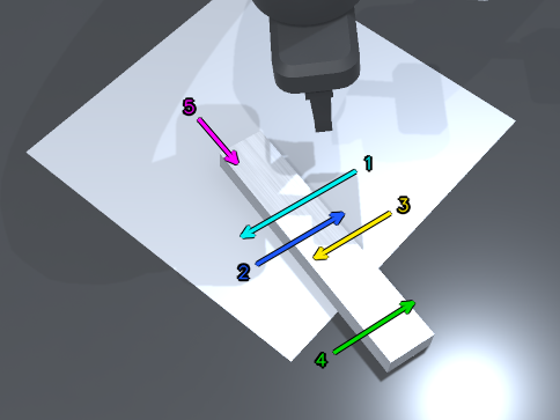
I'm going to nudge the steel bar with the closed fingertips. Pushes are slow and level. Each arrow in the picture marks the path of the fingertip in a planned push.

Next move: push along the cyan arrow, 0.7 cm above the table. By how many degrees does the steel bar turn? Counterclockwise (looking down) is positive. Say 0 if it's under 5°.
38
